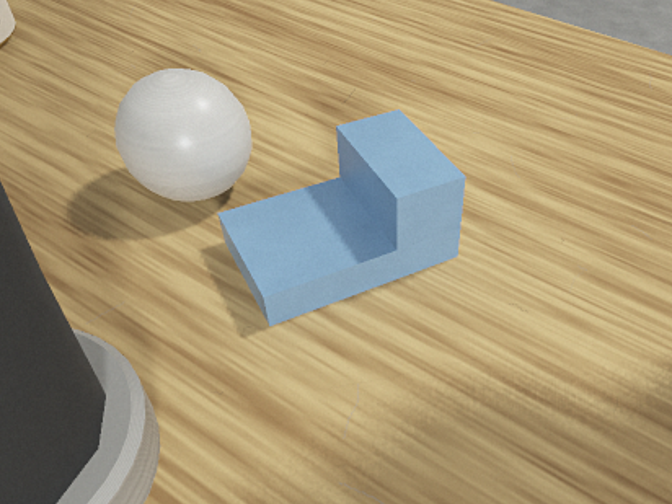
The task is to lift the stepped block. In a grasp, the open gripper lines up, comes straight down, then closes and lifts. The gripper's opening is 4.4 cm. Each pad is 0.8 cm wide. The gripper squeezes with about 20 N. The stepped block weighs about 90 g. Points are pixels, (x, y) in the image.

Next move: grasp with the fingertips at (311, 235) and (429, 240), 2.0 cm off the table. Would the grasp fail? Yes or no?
Yes
